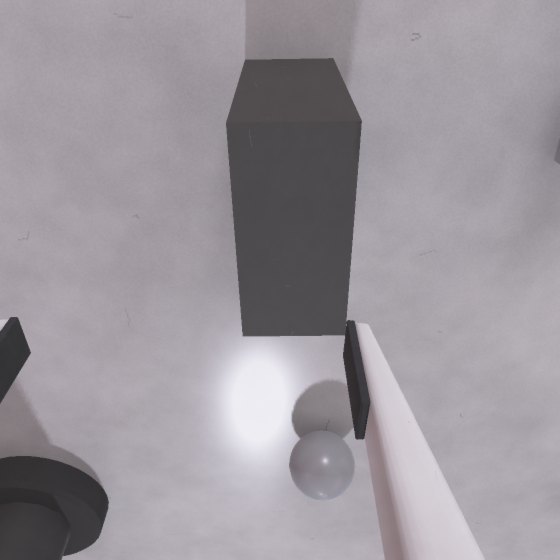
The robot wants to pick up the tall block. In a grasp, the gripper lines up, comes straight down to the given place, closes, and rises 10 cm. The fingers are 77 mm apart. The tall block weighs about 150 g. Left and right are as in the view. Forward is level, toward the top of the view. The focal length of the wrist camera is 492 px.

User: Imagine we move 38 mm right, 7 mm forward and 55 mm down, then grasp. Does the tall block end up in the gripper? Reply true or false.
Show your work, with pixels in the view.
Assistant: Open fingertips: (206, 206) and (443, 209)
Their height above the table: 49 mm
Way in: clear.
The fingers overlap it by 27 mm from their tips.
Width at the pads: 33 mm
Once gripped, the pads press on it head-on.
Weight: about 150 g
Center of mass: (291, 187), 3 mm horizontally from the middle of where it's gripped
The pads can hold that.
Answer: true

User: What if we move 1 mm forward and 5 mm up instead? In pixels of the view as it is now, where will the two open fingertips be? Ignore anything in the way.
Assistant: (14, 345) and (347, 348)

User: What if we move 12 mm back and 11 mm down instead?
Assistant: (55, 342) and (337, 345)
